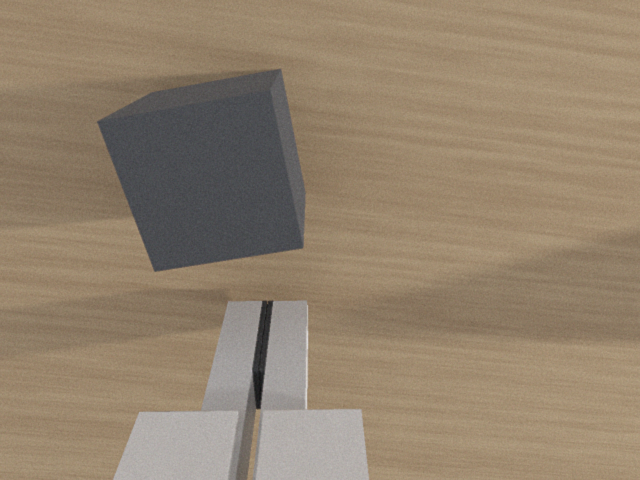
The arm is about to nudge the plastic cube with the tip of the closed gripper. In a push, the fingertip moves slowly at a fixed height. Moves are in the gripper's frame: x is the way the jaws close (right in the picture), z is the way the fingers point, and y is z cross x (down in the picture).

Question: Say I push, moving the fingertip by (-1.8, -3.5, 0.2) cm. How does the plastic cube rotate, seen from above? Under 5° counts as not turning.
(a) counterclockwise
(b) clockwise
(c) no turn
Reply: b

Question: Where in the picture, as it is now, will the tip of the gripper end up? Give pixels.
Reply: (187, 200)

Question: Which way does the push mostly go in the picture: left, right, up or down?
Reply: up

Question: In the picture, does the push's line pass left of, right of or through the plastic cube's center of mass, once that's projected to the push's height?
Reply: Left of it

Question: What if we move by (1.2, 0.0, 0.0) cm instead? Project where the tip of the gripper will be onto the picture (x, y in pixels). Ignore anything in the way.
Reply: (310, 318)

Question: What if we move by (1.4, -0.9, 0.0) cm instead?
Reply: (318, 293)
